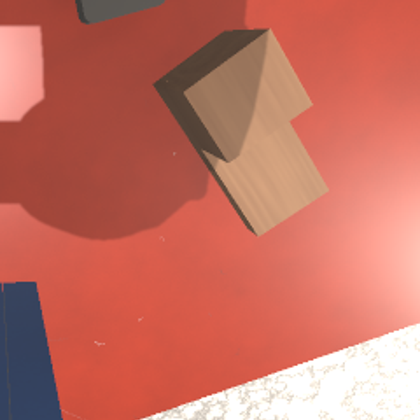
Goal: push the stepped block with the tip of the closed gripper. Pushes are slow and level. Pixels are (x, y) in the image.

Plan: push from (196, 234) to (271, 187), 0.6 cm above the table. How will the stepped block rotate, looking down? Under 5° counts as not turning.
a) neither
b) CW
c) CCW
c
